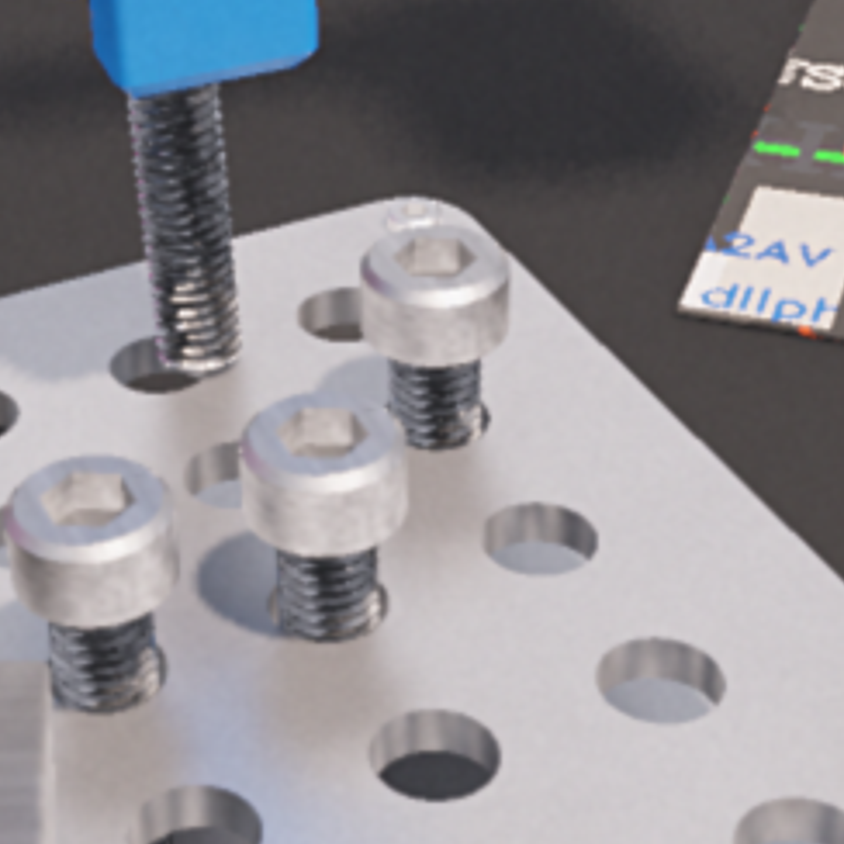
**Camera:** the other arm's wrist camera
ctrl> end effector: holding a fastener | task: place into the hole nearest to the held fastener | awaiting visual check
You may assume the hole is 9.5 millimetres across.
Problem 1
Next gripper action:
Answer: Swing the fastener's back end 6 degrees to the near side, pivoting on its tip. Shift the fastener 3.6 mm left and 0.6 mm to the near side. Then slide it straight in.
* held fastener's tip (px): [200, 352]
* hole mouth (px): [161, 364]
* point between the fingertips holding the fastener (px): [169, 18]
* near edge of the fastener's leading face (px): [201, 372]
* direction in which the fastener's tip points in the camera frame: [0.10, 0.90, 0.43]
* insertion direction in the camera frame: [0.06, 0.85, 0.53]

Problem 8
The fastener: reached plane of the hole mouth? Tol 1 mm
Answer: yes
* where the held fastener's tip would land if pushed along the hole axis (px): [200, 357]
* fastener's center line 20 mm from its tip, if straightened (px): [186, 159]
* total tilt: 7 degrees
